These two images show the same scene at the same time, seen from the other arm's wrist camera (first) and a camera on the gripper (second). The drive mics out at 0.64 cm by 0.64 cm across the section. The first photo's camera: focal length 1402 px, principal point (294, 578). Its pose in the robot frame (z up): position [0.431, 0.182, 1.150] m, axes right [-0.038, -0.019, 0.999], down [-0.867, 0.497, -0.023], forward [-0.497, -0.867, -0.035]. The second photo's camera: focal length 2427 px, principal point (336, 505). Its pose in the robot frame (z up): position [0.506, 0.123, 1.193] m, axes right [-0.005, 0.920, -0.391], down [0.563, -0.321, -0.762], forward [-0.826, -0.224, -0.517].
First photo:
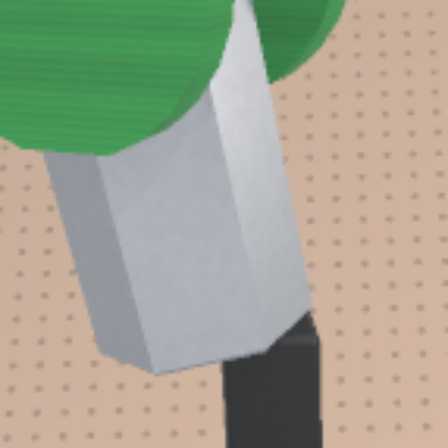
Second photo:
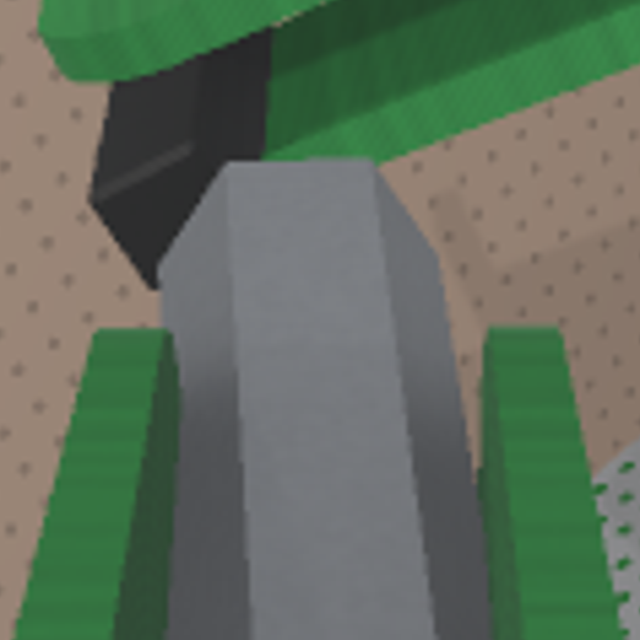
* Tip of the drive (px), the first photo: (268, 322)
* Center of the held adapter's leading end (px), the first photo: (207, 333)
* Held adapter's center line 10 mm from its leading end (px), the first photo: (169, 176)
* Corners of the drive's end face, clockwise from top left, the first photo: (224, 311), (304, 307), (313, 334), (229, 339)
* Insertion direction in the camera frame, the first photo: [0.03, 0.87, 0.50]
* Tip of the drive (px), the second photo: (172, 222)
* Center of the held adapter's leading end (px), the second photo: (298, 257)
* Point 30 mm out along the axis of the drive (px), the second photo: (122, 572)
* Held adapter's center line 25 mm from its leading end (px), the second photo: (331, 614)
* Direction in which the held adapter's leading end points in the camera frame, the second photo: [-0.07, -0.67, 0.74]
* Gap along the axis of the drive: 1.2 mm
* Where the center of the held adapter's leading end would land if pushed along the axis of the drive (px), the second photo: (299, 245)
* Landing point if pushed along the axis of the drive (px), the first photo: (208, 351)
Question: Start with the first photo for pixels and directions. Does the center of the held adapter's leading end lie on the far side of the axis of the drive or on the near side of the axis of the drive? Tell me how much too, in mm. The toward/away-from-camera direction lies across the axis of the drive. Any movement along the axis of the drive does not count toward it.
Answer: Near side, 5.0 mm
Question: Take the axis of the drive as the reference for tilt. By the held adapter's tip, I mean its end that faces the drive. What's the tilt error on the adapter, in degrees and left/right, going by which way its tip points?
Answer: 10° right
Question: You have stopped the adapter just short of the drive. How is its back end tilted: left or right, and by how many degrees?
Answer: Left, 10°
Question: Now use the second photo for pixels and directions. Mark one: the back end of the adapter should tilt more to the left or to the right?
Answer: left
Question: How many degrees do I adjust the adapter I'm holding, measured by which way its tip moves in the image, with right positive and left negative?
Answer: 5°
